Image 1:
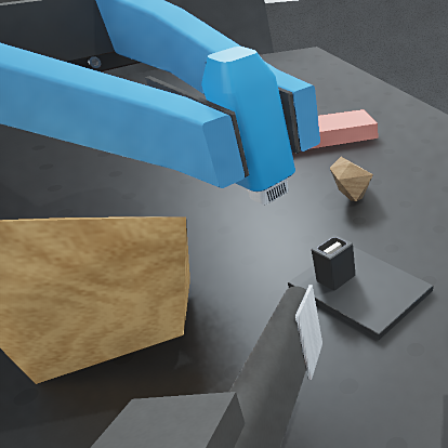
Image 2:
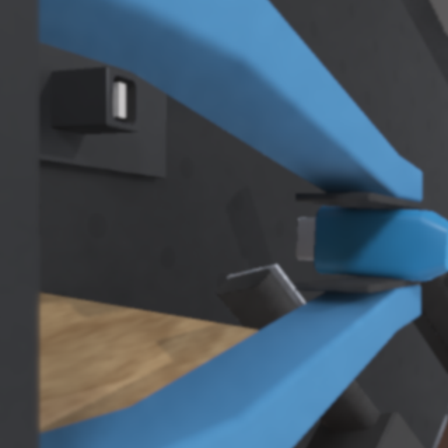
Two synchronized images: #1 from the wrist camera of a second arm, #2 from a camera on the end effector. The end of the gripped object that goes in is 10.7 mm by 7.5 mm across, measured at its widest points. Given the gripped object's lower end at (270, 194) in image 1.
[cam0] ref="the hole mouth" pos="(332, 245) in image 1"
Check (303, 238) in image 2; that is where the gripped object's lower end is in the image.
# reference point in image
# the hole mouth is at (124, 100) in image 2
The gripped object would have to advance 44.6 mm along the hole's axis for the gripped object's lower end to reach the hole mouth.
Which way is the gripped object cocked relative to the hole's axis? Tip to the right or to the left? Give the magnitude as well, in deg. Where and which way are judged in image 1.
right, 2°
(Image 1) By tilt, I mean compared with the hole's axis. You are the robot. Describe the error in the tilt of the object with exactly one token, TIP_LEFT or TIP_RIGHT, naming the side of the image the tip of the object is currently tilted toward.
TIP_RIGHT
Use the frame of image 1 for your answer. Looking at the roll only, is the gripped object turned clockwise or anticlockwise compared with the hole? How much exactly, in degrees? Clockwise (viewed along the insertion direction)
anticlockwise, 1°
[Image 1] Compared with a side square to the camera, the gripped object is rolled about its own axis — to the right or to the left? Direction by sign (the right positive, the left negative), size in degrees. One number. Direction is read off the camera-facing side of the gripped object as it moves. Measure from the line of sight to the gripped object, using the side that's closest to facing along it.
34
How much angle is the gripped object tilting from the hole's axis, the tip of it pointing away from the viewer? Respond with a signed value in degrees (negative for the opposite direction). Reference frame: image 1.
2
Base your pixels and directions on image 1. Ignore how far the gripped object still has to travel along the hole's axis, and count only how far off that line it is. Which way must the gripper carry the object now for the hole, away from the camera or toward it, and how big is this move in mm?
Away from the camera, 32.2 mm.
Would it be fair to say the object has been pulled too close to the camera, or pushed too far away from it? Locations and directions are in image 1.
pulled
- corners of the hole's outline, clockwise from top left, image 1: (316, 248), (334, 236), (347, 243), (329, 255)
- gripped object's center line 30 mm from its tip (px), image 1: (243, 93)
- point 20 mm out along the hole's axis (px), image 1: (326, 205)
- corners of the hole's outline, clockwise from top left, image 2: (113, 74), (135, 81), (135, 125), (112, 119)
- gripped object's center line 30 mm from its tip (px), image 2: (413, 245)
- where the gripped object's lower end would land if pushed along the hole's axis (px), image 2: (158, 236)
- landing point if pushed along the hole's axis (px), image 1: (293, 300)
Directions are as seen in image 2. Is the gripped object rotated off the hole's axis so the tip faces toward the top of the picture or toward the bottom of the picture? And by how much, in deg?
up, 3°
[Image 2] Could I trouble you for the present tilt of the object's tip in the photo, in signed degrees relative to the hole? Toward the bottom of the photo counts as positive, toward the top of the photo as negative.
-3°
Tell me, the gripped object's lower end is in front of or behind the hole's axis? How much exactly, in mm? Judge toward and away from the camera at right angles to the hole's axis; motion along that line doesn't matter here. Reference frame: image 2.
behind, 8.9 mm
